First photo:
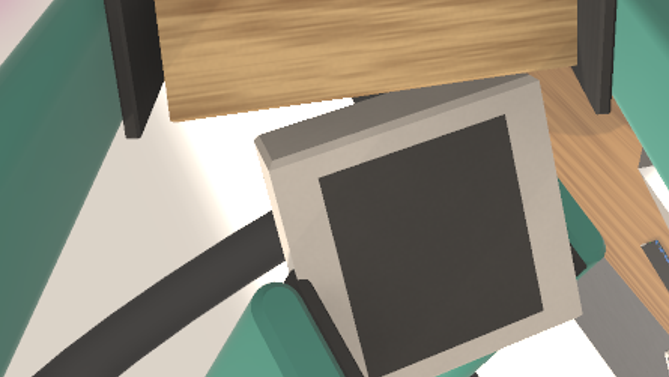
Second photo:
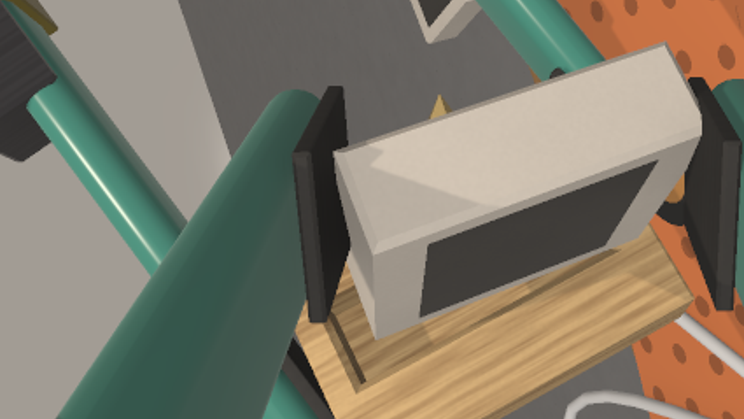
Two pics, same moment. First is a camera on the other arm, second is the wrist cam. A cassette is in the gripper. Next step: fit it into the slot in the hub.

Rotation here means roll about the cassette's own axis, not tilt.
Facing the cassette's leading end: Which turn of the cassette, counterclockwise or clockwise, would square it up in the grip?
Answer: counterclockwise
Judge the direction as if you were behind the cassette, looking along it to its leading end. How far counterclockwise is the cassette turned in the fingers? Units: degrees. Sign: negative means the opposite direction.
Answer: 22
